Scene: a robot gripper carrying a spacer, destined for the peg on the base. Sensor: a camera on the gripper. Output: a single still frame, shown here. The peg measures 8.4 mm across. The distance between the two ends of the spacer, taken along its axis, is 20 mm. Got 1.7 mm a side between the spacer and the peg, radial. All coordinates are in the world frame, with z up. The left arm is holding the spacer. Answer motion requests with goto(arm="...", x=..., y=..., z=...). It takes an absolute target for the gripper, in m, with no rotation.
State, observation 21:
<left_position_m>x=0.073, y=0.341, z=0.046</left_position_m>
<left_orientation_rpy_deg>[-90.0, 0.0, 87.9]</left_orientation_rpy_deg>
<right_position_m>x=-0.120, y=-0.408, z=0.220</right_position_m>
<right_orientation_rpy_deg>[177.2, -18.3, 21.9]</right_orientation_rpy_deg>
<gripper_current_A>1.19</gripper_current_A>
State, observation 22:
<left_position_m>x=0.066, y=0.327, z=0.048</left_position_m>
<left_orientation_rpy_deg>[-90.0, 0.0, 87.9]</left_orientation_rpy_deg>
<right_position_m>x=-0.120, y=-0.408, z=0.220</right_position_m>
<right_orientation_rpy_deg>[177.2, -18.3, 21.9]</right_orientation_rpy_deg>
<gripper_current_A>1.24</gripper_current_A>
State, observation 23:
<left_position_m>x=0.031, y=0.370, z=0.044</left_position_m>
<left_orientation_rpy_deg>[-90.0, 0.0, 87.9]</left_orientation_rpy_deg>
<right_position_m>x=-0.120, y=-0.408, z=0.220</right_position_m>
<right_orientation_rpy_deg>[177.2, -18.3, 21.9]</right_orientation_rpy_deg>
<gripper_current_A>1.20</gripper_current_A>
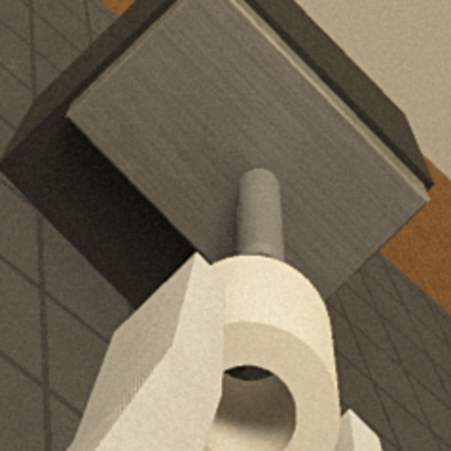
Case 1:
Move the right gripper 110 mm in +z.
goto(arm="right", x=-0.120, y=-0.408, z=0.330)
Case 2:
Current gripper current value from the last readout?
1.20 A
